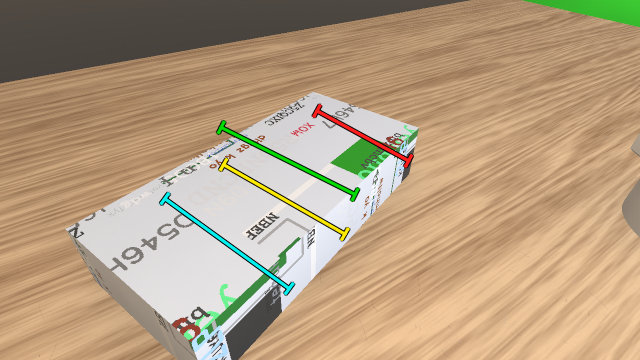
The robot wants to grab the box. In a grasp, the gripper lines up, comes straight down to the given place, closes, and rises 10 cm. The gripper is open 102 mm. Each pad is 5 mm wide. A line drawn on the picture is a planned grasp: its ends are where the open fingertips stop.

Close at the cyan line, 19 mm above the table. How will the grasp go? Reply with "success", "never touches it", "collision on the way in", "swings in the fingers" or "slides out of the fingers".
success
